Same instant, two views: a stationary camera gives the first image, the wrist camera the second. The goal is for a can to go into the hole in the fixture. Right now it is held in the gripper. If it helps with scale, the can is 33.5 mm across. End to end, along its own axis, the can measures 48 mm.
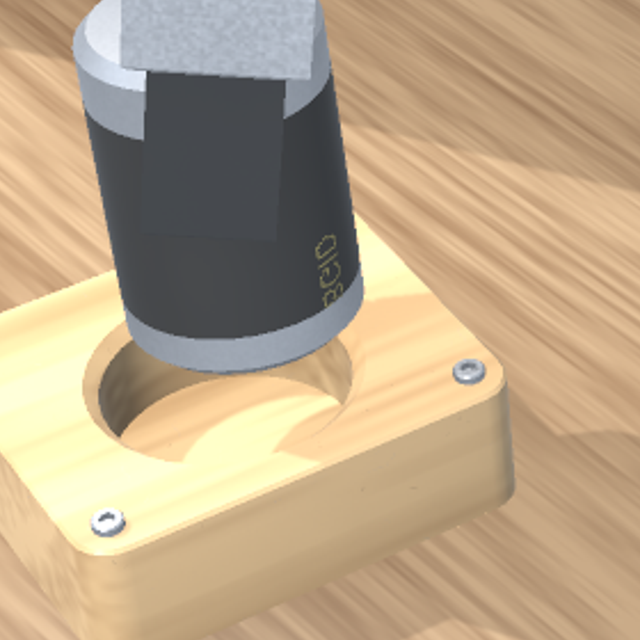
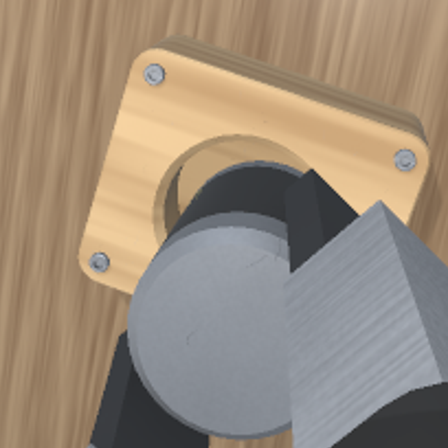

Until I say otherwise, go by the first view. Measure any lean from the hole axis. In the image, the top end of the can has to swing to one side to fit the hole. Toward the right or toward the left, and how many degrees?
Toward the right, 2°

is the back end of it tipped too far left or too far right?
left

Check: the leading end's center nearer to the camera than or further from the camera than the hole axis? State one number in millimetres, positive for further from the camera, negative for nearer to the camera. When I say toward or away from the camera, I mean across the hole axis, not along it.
3.5

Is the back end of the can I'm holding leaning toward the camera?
No.

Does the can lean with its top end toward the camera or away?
away
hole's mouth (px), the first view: (224, 372)
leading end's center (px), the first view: (247, 314)
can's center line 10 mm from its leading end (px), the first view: (237, 255)
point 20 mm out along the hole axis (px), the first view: (208, 260)
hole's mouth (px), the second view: (241, 222)
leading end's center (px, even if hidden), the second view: (262, 237)
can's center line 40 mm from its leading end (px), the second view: (240, 317)
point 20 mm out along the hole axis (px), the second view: (226, 261)
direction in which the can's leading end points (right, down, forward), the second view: [0.11, -0.09, 0.99]
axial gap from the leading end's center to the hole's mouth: 7.0 mm
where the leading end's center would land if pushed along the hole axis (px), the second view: (266, 224)
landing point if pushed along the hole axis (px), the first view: (253, 352)
